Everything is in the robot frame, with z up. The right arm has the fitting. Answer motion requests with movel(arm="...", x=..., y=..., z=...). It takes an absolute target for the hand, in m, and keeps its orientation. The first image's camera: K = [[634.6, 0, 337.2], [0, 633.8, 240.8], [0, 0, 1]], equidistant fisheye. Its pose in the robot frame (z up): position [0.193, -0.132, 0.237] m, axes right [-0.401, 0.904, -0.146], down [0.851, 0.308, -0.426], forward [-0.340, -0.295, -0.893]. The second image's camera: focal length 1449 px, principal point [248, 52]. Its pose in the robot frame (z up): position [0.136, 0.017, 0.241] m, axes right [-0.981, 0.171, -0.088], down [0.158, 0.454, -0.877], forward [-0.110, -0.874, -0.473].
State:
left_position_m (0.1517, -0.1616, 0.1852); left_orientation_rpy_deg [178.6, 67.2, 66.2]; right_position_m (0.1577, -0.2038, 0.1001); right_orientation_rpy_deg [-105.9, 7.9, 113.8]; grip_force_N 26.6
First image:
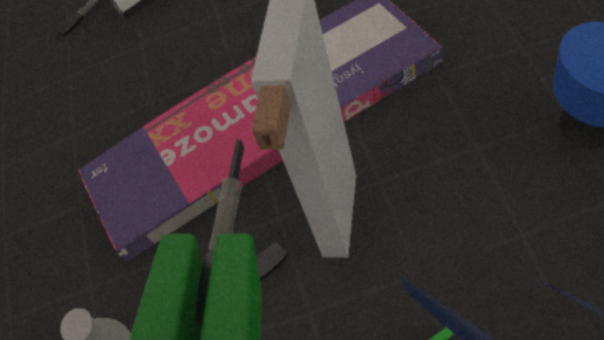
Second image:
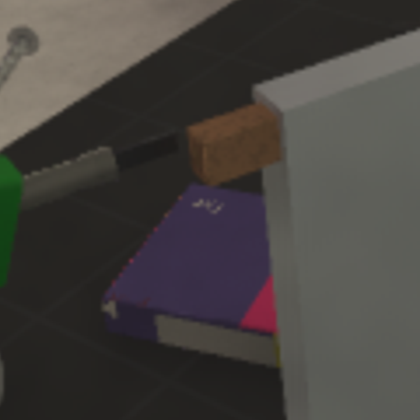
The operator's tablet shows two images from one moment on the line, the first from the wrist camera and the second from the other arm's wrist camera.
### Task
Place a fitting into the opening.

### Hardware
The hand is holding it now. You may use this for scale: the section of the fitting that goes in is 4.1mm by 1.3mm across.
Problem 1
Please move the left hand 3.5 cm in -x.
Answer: movel(arm="left", x=0.1167, y=-0.1616, z=0.1852)
